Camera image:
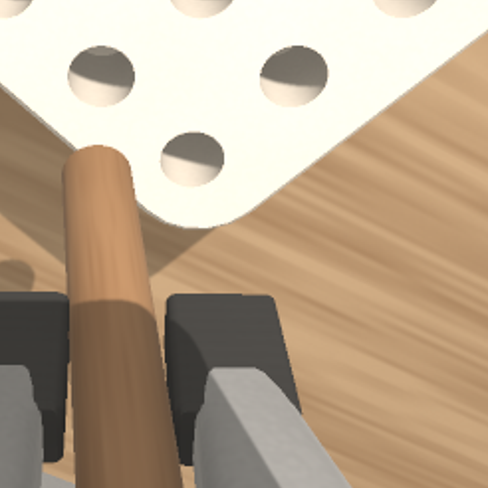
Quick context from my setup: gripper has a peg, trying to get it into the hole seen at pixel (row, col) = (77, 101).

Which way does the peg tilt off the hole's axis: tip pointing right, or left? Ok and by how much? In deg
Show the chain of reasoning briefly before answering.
Tip at (96, 174)
30 mm back along its center line: (115, 353)
If it were straight, that would be at (91, 345)
The difference has a component of 23.6 px right
At about 10.94 px/mm, that's 23.6 / 10.94 = 2.2 mm
Its tail end leans asin(2.2 / 30) = 4° that way, so its tip points left
Answer: 4° left
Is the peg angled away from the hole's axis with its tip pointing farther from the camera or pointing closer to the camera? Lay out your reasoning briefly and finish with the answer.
Tip at (96, 174)
30 mm back along its center line: (115, 353)
If it were straight, that would be at (91, 345)
The difference has a component of 8.5 px farther from the camera
At about 8.27 px/mm, that's 8.5 / 8.27 = 1.0 mm
Its tail end leans asin(1.0 / 30) = 2° that way, so its tip points closer to the camera
Answer: Closer
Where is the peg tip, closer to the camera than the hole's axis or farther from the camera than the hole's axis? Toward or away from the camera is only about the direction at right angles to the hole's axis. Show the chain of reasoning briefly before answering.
Tip at (96, 174), hole at (101, 77)
Gap along the axis ≈ 12.8 mm
Pushed straight in, it lands at (97, 124)
Its miss has a component of 47.8 px farther from the camera
Scale that way ≈ 6.9 px/mm
Offset = 47.8 / 6.9 = 6.9 mm
Answer: Farther
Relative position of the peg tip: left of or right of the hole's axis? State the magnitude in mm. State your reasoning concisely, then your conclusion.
Tip at (96, 174), hole at (101, 77)
Gap along the axis ≈ 12.8 mm
Pushed straight in, it lands at (97, 124)
Its miss has a component of 2.0 px left
Scale that way ≈ 7.68 px/mm
Offset = 2.0 / 7.68 = 0.3 mm
Answer: 0.3 mm left
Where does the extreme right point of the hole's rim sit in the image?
(134, 77)
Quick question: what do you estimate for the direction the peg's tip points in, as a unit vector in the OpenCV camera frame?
[-0.04, -0.54, 0.84]
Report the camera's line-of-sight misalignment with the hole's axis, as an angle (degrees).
25
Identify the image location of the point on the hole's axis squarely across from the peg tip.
(100, 123)
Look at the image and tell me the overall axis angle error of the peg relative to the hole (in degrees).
5
